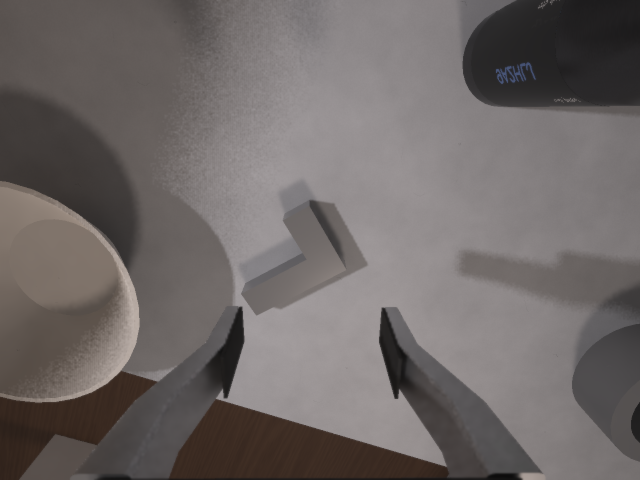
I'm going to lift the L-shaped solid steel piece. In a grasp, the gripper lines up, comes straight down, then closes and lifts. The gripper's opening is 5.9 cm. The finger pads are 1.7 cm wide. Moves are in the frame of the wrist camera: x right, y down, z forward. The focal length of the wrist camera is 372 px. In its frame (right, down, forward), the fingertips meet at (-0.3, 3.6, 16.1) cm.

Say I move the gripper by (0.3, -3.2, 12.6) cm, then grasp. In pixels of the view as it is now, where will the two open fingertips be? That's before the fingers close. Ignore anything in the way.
(280, 245) and (357, 246)

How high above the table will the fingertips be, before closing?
0.8 cm

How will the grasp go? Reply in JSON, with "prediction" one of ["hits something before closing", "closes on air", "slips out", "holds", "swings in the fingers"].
{"prediction": "holds"}
